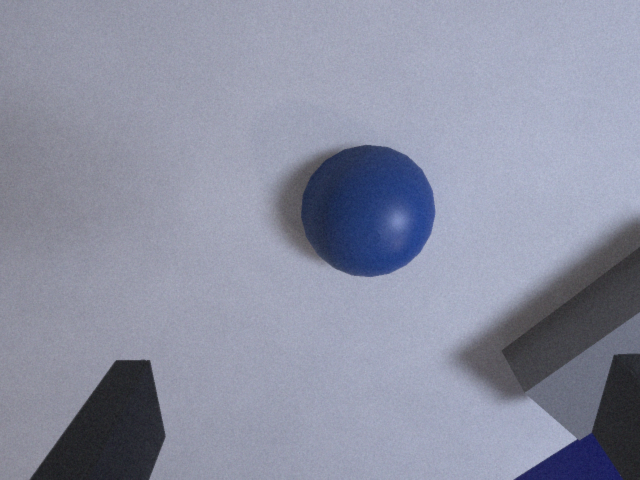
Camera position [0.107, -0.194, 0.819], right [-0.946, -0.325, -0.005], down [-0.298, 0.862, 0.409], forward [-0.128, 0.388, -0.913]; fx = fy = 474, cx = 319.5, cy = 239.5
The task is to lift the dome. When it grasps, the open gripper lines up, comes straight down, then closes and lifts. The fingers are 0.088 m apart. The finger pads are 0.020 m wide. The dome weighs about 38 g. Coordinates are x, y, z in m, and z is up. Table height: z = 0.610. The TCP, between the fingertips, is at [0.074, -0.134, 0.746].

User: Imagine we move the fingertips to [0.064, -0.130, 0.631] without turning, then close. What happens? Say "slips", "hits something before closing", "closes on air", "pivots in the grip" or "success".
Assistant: slips

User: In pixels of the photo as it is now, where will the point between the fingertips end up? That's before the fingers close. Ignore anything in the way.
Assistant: [367, 219]
